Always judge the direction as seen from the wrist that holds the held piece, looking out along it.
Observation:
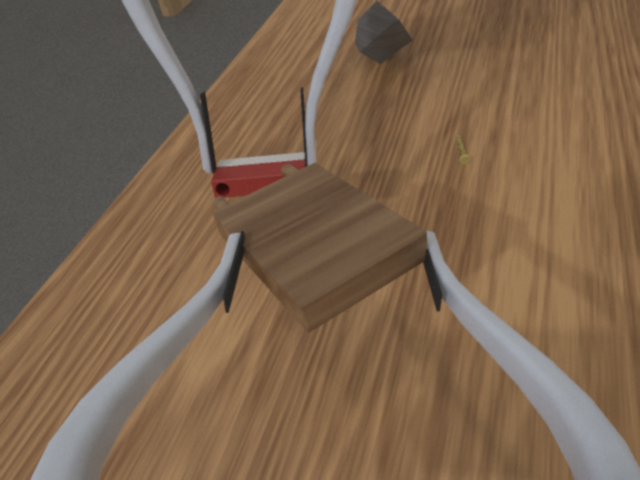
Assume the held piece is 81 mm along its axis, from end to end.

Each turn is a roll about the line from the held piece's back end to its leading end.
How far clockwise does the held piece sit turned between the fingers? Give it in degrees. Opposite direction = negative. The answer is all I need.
-12
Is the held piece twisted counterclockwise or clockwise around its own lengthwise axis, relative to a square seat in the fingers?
counterclockwise
